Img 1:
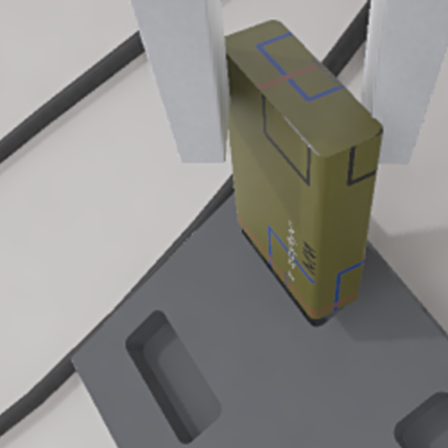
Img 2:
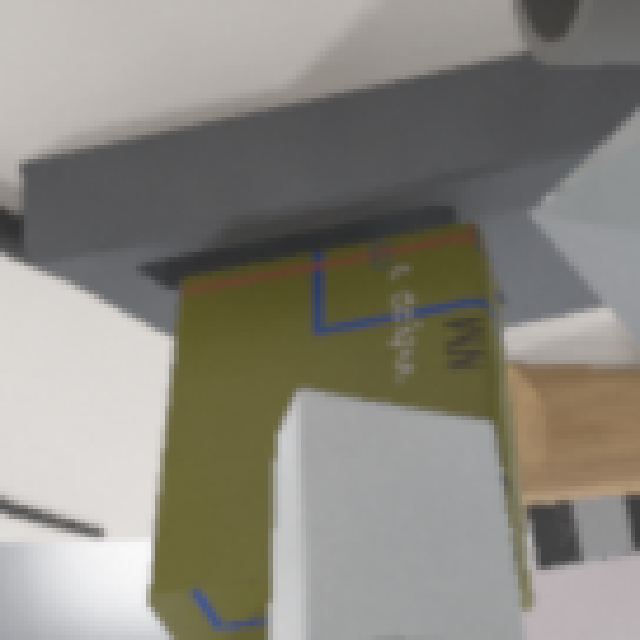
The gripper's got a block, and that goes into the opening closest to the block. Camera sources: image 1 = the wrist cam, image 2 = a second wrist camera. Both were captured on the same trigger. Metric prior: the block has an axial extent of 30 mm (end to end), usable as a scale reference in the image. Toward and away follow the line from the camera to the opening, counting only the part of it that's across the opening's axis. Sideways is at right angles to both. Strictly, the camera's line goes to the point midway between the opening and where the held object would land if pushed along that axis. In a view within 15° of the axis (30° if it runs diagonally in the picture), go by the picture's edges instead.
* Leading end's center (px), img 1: [296, 256]
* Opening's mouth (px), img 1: [297, 256]
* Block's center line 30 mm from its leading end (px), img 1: [297, 86]
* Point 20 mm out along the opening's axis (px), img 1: [238, 202]
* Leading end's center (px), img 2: [338, 288]
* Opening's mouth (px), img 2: [303, 250]
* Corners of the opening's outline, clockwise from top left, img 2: [129, 265], [451, 200], [469, 234], [172, 292]
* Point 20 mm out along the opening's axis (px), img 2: [337, 486]
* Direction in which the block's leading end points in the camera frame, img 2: [0.00, -0.57, 0.82]
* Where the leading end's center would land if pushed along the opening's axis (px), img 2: [332, 244]
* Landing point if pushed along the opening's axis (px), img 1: [305, 265]
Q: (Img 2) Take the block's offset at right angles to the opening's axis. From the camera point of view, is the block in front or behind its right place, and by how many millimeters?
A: In front, 0.6 mm
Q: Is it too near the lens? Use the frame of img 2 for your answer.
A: Yes
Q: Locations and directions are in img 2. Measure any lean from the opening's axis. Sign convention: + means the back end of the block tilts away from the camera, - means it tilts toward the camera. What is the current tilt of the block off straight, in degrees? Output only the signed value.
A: -30
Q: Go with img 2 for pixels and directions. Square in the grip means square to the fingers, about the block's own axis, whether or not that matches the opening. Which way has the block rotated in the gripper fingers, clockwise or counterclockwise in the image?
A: Counterclockwise
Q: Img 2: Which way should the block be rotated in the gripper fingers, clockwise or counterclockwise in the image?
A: Clockwise
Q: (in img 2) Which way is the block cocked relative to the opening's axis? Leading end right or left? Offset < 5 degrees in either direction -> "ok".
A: Right
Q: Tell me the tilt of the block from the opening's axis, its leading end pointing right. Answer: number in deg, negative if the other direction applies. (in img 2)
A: 6
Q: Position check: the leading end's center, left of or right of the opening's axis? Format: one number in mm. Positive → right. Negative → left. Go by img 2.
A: 2.4
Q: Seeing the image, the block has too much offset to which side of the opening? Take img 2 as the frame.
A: The right
